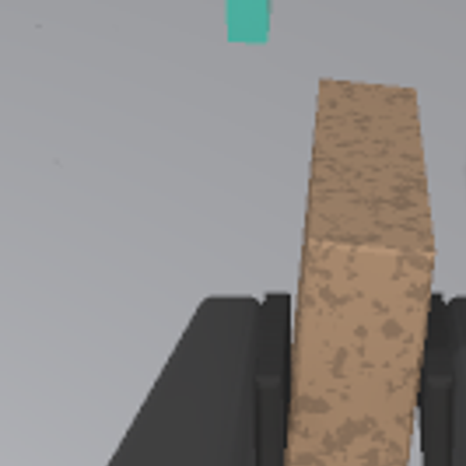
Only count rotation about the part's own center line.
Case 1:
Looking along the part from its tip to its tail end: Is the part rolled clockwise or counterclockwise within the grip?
counterclockwise
